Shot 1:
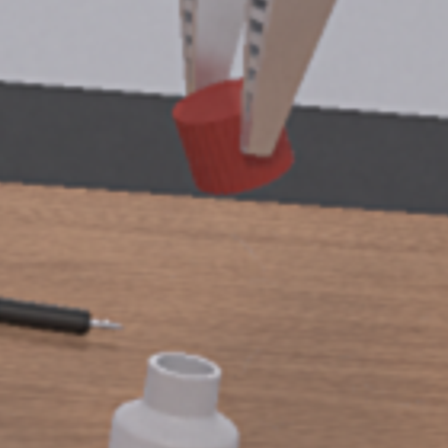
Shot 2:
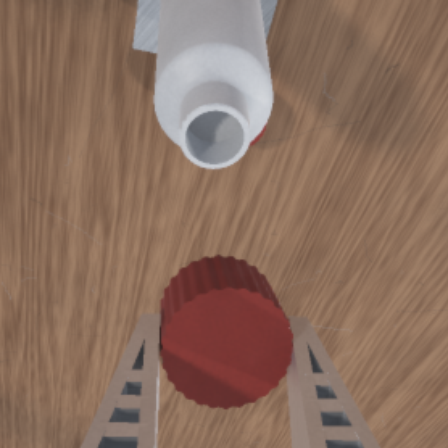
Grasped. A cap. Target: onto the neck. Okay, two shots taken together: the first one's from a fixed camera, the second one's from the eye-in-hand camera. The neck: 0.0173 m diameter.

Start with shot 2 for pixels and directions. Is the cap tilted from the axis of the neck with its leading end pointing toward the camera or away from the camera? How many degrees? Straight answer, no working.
away, 26°
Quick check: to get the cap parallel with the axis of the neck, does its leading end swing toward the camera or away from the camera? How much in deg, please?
toward, 26°
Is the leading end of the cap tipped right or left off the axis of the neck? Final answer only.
left
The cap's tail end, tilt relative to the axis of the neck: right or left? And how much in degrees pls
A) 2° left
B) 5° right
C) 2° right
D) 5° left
B
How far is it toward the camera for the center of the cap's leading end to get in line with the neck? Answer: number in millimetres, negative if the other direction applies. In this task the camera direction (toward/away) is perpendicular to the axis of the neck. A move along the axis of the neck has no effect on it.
+7.8
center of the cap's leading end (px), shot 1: (244, 170)
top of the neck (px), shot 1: (185, 365)
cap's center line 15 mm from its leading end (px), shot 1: (226, 113)
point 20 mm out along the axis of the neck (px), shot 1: (197, 285)
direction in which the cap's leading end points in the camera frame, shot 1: [0.33, 0.90, 0.28]
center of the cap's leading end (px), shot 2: (217, 312)
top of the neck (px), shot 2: (214, 138)
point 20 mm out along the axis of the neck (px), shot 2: (216, 191)
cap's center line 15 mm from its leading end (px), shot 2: (225, 342)
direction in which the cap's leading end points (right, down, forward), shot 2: [-0.05, -0.48, 0.88]
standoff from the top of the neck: 48.6 mm
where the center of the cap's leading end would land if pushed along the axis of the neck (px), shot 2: (213, 167)
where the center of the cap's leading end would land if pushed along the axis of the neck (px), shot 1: (214, 365)
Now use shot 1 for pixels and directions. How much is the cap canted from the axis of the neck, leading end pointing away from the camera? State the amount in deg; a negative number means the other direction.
+11
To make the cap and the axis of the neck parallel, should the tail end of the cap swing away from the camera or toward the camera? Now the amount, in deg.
away, 11°
